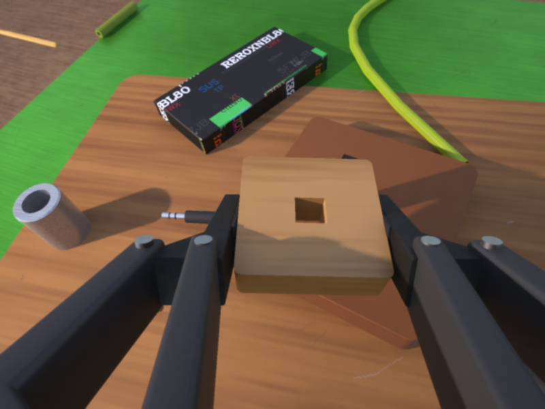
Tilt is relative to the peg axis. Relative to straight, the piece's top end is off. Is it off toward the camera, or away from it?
away

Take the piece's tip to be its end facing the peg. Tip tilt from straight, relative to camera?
4° toward the camera.

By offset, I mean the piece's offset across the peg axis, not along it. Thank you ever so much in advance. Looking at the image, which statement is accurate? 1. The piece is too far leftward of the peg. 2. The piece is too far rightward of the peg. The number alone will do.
1

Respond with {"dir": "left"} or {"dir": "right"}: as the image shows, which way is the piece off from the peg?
{"dir": "left"}

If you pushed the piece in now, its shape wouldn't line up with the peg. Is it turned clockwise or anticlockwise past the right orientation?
It's turned anticlockwise past it.

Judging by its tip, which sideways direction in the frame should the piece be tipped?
Right

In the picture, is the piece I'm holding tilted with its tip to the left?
Yes

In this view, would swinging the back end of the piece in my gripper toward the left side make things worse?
No

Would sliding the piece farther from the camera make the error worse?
No

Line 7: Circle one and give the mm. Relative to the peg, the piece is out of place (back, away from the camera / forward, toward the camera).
Forward, toward the camera, 36.9 mm
